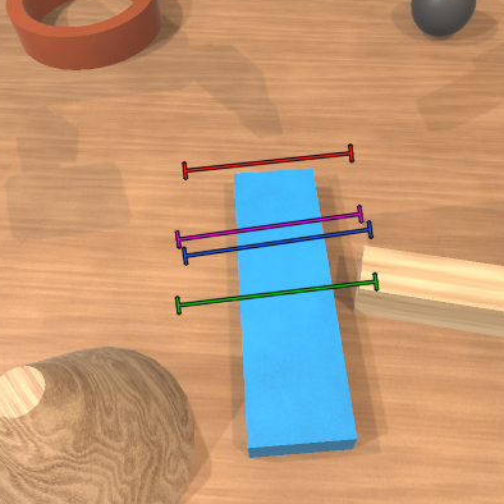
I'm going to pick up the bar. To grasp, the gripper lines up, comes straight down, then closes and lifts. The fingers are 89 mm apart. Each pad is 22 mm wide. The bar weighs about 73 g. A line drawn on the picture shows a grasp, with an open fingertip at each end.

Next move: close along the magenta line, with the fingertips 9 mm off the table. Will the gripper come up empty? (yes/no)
no
